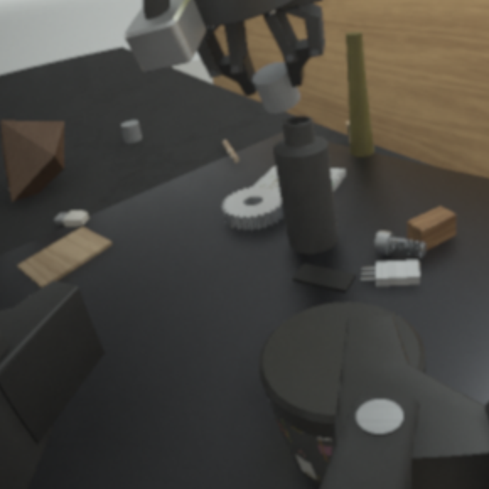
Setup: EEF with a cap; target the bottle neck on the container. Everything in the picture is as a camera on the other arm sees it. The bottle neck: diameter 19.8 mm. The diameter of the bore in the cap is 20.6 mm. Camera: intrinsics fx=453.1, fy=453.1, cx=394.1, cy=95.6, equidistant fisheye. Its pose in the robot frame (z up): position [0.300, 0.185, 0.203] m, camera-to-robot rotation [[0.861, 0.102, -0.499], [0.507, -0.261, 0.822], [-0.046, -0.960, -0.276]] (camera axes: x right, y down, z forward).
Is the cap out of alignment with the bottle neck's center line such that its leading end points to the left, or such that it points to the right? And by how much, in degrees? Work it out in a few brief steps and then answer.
Leading end at x=282, y=101
20 mm back along its center line: x=271, y=75
If it were straight, that would be at x=279, y=70
The difference has a component of 7.8 px to the left
At about 1.6 px/mm, that's 7.8 / 1.6 = 4.9 mm
Its top leans asin(4.9 / 20) = 14° that way, so its leading end points to the right
Final answer: right, 14°
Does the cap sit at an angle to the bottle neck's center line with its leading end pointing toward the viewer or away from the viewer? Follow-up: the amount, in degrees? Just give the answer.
away, 17°
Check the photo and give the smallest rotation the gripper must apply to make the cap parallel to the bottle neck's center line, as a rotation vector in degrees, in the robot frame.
[-22, -2, 0]
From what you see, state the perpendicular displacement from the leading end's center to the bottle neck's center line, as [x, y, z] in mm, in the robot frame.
[8.5, 2.7, 0.0]
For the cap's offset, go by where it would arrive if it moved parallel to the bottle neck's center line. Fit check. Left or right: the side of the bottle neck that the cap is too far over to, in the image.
Left
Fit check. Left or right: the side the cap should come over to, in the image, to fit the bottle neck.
Right
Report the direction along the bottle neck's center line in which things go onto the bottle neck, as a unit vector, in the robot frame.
[0.00, 0.00, -1.00]
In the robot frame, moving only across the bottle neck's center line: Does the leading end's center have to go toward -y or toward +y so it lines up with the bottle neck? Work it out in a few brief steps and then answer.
Move to the right ≈ 7.9 mm, along [0.70, 0.71, 0.00]
Move away from the viewer ≈ -4.1 mm, along [-0.71, 0.70, 0.00]
y: 7.9 × 0.71 + -4.1 × 0.7 = 2.7 mm
Final answer: +y
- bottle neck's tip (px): x=297, y=120
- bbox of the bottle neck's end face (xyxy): [281, 115, 312, 125]
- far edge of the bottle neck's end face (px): x=296, y=115
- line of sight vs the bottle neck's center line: 72°
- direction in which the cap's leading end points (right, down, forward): [0.21, 0.79, 0.57]
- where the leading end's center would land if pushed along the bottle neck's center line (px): x=284, y=119
